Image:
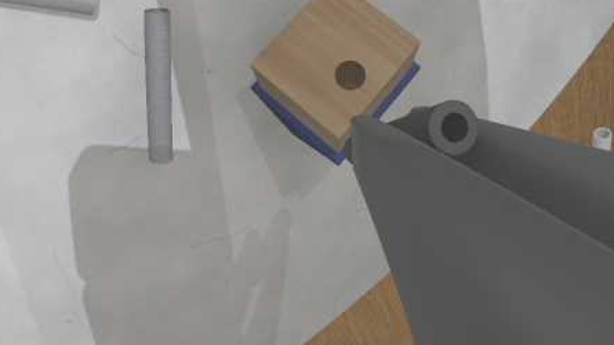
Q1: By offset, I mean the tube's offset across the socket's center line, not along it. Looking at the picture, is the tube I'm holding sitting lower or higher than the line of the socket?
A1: lower
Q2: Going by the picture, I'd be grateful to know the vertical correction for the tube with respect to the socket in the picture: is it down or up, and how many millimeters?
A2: Up, 27.7 mm
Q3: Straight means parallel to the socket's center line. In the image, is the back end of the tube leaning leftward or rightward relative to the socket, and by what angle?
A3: Rightward, 11°
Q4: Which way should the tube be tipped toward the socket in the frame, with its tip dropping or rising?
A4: dropping
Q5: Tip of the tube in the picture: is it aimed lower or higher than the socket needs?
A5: higher
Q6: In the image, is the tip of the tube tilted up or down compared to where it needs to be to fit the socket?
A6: up
